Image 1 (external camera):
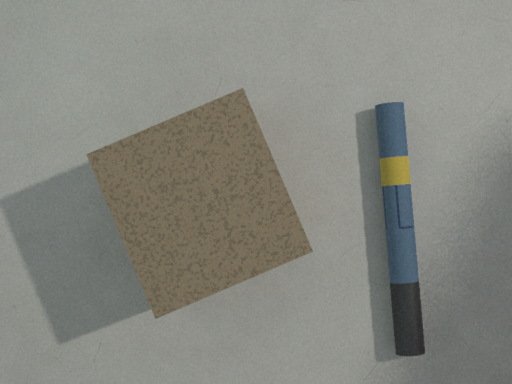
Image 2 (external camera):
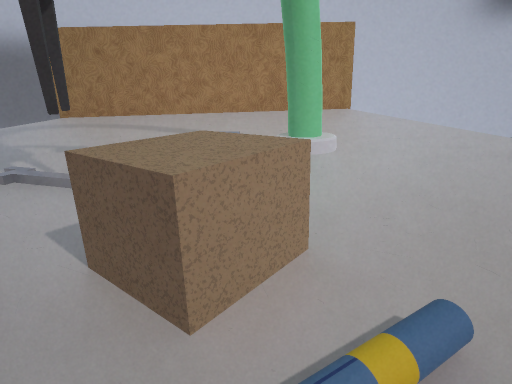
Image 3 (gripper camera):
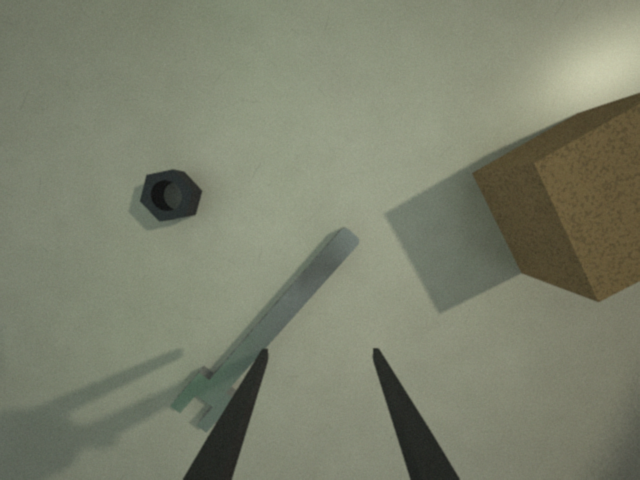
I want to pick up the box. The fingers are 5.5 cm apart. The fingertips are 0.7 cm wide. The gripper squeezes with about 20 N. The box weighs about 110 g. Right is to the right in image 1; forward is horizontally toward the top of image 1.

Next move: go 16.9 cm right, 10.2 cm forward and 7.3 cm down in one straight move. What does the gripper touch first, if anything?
The box
